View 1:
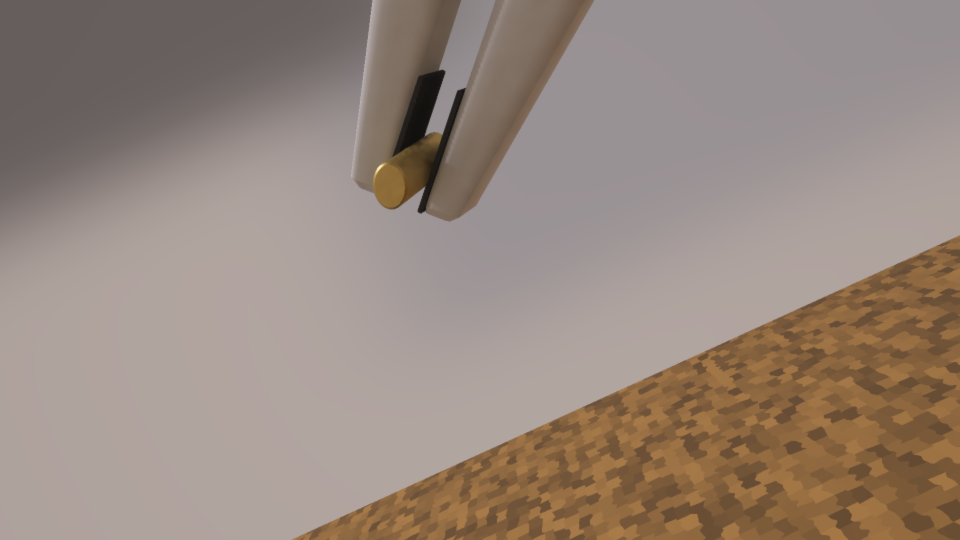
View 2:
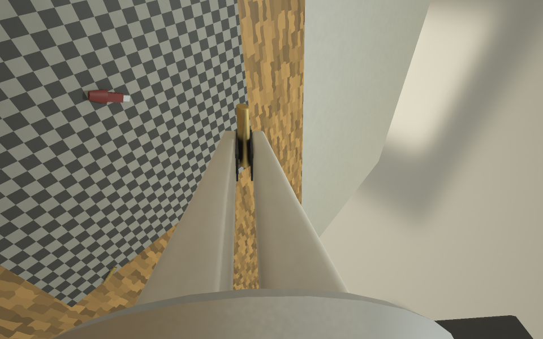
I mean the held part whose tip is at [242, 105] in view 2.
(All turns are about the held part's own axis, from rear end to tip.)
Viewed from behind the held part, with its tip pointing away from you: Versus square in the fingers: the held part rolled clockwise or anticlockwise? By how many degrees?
Clockwise, 21 deg
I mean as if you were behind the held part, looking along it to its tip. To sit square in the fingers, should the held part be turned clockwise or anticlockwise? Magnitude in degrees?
Anticlockwise, 21 deg
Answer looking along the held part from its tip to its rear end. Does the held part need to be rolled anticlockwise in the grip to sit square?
No
